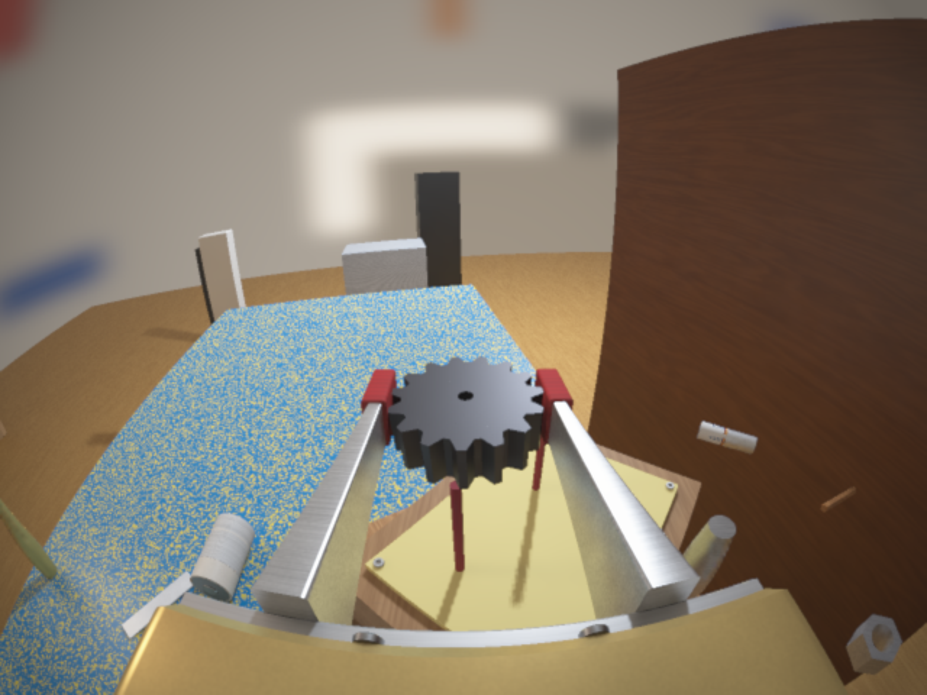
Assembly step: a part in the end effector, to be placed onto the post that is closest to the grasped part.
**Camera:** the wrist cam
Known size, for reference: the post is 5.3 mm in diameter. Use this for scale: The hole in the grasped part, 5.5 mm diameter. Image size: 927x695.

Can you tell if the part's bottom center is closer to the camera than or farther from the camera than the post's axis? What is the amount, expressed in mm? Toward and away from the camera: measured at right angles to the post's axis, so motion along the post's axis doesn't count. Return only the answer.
Closer, 3.5 mm
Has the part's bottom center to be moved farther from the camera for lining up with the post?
Yes
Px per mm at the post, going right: 2.4
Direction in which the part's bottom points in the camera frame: [0.04, 0.87, 0.49]
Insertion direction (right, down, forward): [0.02, 0.90, 0.43]
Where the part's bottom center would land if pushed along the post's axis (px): (468, 490)
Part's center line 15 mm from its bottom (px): (465, 400)
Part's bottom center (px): (467, 433)
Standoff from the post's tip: 29.8 mm
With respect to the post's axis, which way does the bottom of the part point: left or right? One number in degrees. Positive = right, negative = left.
1
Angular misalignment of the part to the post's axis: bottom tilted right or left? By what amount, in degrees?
Right, 1 deg
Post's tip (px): (455, 485)
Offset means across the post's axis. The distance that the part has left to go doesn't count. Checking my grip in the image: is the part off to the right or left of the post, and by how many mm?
Right, 5.1 mm
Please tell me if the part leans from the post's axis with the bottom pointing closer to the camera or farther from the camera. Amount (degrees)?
Farther, 4 deg
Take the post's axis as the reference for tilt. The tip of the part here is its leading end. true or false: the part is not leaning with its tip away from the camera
false
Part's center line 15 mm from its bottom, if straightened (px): (466, 398)
